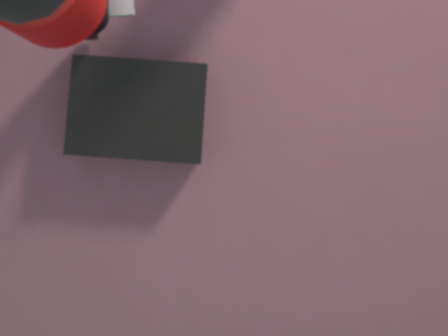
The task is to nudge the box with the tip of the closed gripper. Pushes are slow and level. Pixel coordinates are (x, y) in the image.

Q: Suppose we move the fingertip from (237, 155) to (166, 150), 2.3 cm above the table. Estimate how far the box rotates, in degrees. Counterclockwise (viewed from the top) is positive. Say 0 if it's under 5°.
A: -15

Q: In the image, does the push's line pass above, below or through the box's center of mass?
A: Below it

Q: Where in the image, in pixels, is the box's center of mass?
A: (137, 109)
